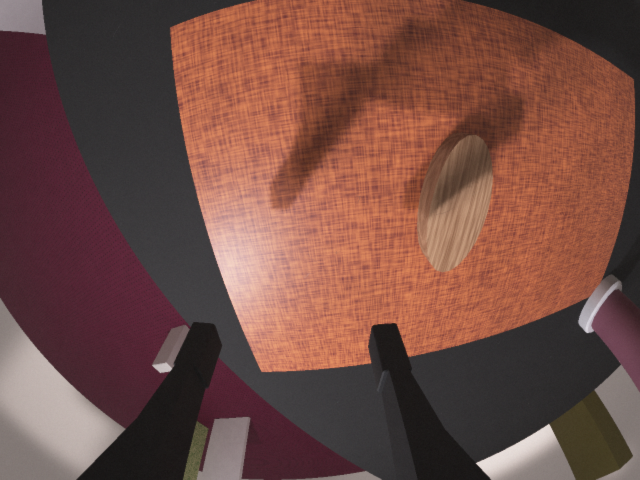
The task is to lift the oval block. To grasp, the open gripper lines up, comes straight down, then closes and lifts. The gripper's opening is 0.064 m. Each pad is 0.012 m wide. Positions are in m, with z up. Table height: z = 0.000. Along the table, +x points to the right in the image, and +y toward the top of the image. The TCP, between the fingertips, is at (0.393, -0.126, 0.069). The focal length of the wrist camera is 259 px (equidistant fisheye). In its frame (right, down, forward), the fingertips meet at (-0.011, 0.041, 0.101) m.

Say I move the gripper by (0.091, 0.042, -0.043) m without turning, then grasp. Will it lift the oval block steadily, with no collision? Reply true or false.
false

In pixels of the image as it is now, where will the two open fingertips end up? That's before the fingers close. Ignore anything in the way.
(412, 207) and (507, 211)

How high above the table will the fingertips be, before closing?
0.026 m

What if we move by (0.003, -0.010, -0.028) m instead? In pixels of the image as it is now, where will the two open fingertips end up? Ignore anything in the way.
(243, 311) and (364, 310)

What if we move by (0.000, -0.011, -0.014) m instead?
(232, 330) and (361, 330)

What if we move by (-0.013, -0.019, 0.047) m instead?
(176, 444) and (345, 461)

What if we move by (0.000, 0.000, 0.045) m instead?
(188, 427) and (390, 434)

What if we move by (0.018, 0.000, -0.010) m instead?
(263, 321) and (403, 317)

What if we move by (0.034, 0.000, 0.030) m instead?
(293, 402) and (468, 383)

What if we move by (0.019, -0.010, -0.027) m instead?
(272, 312) and (393, 309)

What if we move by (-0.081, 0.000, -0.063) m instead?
(144, 260) and (222, 261)
